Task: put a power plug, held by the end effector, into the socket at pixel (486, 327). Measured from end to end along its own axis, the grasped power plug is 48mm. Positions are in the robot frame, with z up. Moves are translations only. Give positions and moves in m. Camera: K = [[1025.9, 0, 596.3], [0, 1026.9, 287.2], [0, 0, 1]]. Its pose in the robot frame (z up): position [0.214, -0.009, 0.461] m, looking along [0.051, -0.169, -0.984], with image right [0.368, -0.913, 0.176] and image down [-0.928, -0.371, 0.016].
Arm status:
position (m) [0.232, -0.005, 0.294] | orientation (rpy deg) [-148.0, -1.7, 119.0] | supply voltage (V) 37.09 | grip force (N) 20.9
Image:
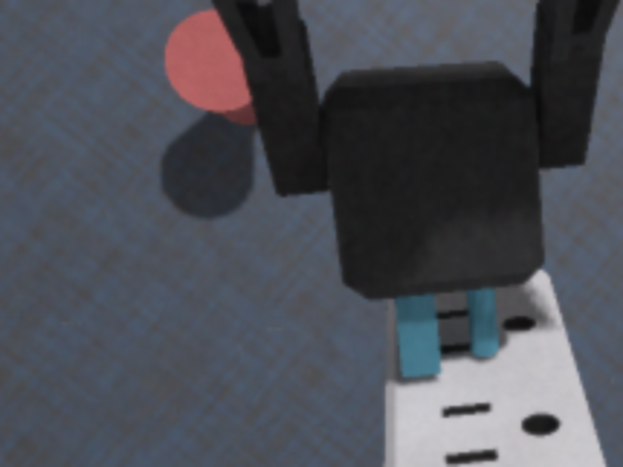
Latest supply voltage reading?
37.09 V
